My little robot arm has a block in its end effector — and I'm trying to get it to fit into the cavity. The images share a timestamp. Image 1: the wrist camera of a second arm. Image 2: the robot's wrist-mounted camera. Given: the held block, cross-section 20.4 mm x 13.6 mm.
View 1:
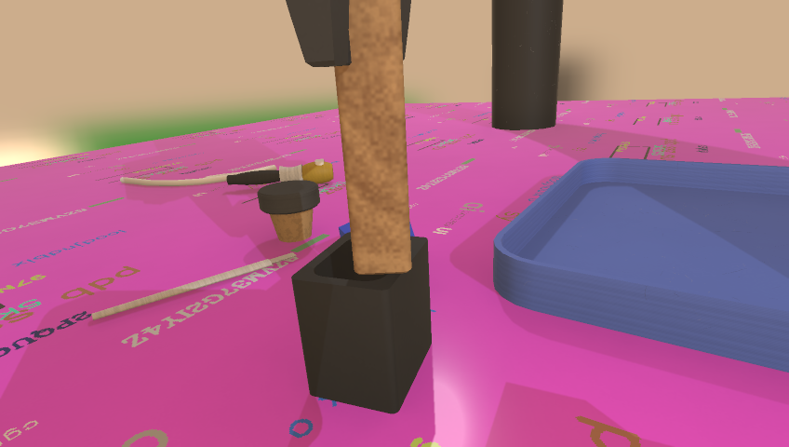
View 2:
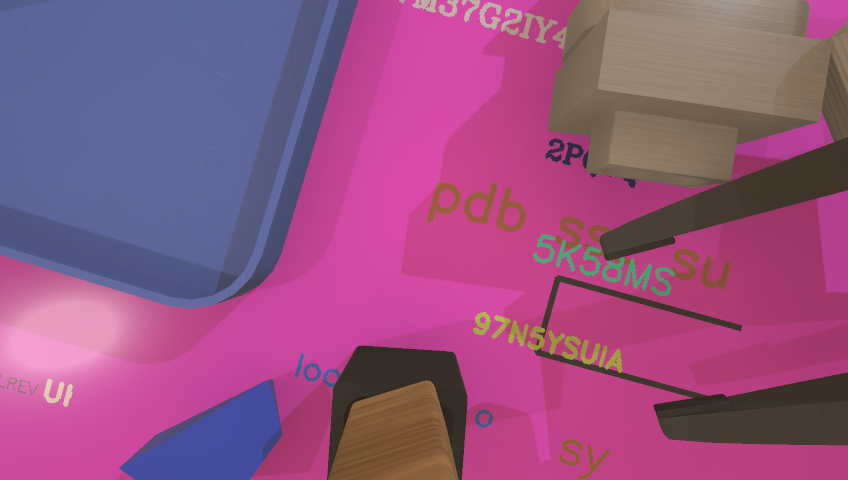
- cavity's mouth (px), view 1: (364, 256)
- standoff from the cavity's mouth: 0.6 mm
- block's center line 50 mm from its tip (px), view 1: (369, 42)
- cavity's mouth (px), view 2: (397, 438)

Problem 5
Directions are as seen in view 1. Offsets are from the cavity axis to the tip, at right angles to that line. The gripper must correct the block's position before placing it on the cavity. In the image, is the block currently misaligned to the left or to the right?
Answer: To the right

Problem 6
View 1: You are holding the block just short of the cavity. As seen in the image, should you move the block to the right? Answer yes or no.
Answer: No
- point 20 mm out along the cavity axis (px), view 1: (357, 181)
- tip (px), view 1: (383, 256)
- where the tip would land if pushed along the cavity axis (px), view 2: (399, 416)

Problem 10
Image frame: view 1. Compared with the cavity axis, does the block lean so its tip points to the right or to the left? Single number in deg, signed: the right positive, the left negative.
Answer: -0.4
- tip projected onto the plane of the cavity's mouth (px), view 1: (384, 258)

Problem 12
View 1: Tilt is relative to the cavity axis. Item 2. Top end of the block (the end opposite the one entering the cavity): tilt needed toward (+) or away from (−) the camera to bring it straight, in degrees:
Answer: -2.6°
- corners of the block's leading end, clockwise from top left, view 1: (362, 241), (406, 239), (408, 272), (357, 275)

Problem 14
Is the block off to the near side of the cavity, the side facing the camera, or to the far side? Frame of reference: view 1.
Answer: near

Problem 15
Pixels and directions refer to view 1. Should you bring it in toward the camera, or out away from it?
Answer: Out away from it

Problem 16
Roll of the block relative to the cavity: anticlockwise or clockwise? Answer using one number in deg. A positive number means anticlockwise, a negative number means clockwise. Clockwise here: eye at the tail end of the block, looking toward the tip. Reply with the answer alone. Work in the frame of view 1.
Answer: 20.3

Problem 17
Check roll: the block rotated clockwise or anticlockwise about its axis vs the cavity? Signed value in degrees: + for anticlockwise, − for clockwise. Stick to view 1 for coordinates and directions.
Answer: 20.3
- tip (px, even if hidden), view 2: (398, 417)

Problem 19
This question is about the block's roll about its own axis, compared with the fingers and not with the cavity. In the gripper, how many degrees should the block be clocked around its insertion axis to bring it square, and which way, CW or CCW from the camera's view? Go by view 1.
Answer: 20.3° CW
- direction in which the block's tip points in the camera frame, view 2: [-0.05, 0.01, 1.00]
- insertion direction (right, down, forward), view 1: [0.06, 0.94, 0.34]

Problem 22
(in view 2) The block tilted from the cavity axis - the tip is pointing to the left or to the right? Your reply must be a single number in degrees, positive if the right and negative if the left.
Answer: -2.1

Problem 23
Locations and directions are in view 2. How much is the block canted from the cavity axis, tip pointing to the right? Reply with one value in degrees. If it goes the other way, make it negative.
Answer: -2.1
